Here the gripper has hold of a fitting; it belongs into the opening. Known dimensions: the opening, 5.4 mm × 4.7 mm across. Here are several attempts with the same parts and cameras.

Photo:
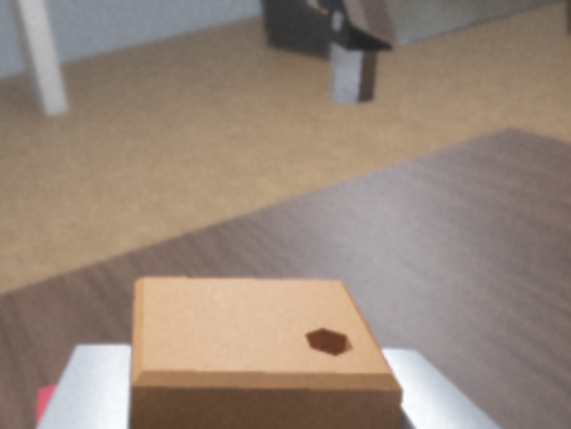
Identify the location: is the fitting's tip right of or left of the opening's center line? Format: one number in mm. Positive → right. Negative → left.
0.0

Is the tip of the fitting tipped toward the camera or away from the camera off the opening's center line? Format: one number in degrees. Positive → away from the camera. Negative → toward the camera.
0

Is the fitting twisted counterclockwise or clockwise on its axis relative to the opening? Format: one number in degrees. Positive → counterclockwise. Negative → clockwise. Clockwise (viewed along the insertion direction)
0

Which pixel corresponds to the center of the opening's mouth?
[328, 341]

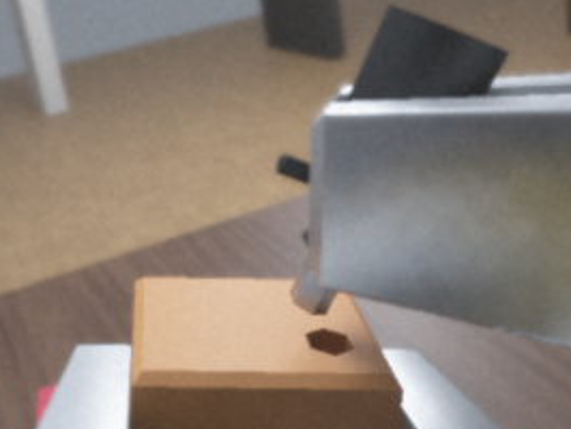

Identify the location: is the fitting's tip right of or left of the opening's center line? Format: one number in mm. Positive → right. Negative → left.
-2.7

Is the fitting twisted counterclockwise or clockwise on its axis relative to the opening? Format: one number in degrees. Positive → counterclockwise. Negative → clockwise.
+1

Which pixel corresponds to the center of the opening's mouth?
[328, 341]

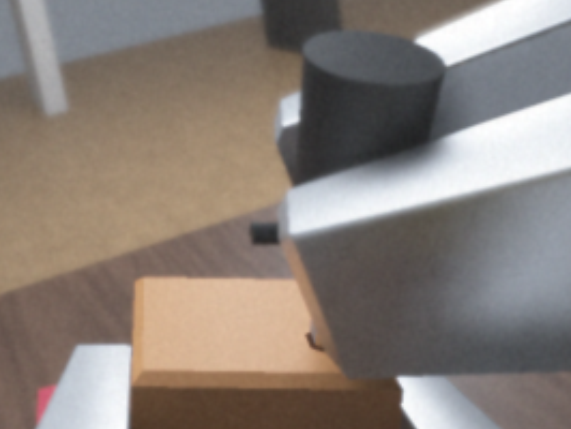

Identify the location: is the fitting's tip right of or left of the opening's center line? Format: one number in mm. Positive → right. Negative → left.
+0.1

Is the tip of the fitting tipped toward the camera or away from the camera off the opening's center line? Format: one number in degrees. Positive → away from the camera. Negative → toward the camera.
+11

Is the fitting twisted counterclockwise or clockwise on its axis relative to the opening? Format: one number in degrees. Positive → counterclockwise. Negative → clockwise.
+2

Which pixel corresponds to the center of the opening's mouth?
[328, 341]
